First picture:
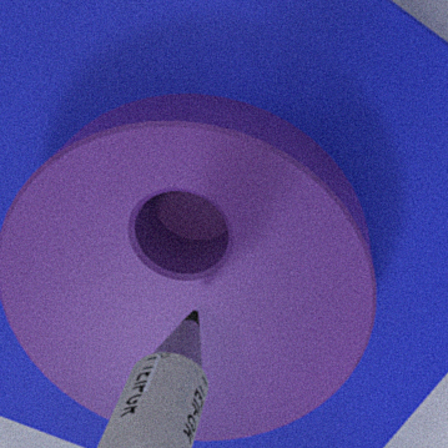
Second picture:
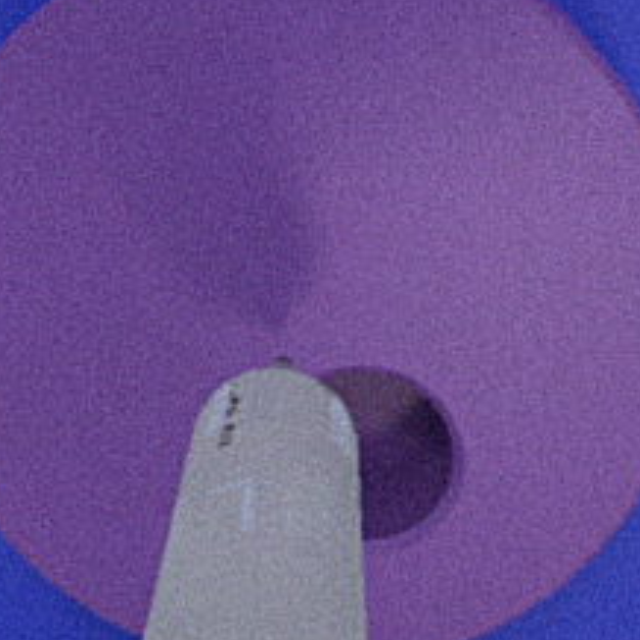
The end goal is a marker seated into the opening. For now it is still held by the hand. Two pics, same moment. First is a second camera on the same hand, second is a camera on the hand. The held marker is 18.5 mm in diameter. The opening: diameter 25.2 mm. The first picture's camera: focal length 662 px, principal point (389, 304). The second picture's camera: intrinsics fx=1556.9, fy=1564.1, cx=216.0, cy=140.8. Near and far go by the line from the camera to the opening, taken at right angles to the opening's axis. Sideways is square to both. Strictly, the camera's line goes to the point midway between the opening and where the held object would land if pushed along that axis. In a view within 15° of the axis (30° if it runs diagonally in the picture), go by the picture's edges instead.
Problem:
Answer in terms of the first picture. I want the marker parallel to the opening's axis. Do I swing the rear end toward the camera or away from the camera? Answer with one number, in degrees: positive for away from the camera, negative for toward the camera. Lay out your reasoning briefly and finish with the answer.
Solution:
Leading end at (195, 312)
30 mm back along its center line: (170, 381)
If it were straight, that would be at (175, 377)
The difference has a component of 6.0 px away from the camera
At about 3.29 px/mm, that's 6.0 / 3.29 = 1.8 mm
Its rear end leans asin(1.8 / 30) = 3° that way, so its leading end points toward the camera
So: -3
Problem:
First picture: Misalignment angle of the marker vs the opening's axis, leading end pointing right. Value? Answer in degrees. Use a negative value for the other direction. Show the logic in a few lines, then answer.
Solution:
Leading end at (195, 312)
30 mm back along its center line: (170, 381)
If it were straight, that would be at (175, 377)
The difference has a component of 3.2 px left
At about 4.28 px/mm, that's 3.2 / 4.28 = 0.7 mm
Its rear end leans asin(0.7 / 30) = 1° that way, so its leading end points right
So: 1
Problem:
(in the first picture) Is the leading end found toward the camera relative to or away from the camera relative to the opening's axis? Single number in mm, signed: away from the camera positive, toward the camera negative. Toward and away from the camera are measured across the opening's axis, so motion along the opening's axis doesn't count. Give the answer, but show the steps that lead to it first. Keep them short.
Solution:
The first picture: leading end at (195, 312), opening at (181, 236)
The second picture: leading end at (282, 363), opening at (362, 461)
Let g be the gap along the axis, d the offset away from the first picture's camera, and s the offset to the right in the first picture
s ≈ 10.3 mm
In the first picture it looks 18.3 mm out along the axis: 0.46 g + 0.89 d - 0.05 s = 18.3
In the second picture it looks -12.3 mm out along the axis: 0.42 g - 0.91 d + 0.01 s = -12.3
Solving: g = 7.7 mm, d = 17.2 mm
So: 17.2
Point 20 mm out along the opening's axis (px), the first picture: (166, 270)
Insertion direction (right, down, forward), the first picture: [-0.09, -0.51, 0.85]
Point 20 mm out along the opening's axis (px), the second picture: (361, 531)
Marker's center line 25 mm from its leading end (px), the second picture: (276, 431)
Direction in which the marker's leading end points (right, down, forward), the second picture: [0.07, -0.18, 0.98]
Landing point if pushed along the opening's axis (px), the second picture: (285, 341)
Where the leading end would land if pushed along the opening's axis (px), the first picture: (199, 298)
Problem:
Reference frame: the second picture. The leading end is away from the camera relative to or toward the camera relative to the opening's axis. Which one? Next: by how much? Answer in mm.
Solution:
16.5 mm toward
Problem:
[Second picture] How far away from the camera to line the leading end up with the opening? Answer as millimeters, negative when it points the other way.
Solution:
16.5
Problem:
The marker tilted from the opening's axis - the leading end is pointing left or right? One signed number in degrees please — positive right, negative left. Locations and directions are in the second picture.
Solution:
-1
